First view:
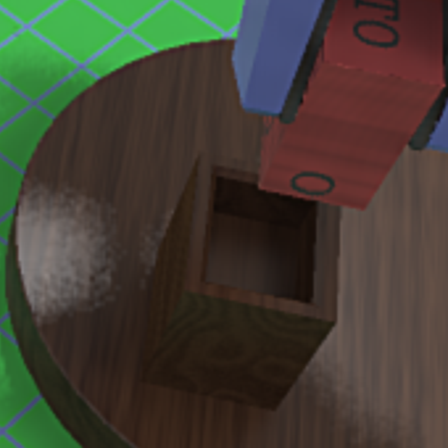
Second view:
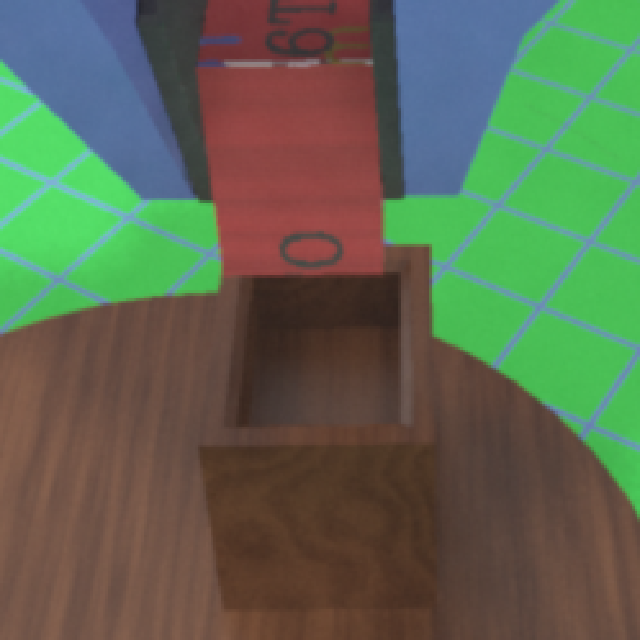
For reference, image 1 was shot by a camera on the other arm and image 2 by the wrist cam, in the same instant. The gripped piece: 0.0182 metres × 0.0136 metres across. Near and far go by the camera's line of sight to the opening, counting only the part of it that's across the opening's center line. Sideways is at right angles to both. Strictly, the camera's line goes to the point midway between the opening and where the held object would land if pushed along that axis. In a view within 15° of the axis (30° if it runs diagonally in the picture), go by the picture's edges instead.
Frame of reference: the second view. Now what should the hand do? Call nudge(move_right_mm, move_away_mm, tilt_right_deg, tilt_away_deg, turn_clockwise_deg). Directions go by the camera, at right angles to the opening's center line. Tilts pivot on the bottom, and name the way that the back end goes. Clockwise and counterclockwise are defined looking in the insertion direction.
nudge(0.4, 0.5, 0, 0, 0)
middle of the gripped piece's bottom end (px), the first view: (313, 147)
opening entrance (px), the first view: (265, 233)
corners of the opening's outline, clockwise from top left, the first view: (218, 171), (320, 192), (315, 299), (208, 277)
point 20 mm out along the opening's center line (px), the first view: (316, 139)
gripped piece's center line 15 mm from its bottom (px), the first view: (359, 63)
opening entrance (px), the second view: (322, 338)
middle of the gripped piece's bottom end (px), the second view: (308, 203)
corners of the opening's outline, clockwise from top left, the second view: (251, 267), (400, 265), (400, 416), (235, 418)
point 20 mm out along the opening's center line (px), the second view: (311, 181)
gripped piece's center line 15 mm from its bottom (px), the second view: (298, 68)
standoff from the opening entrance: 18 mm
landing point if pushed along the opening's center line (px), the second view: (318, 342)
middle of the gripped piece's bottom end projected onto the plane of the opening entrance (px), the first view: (268, 230)
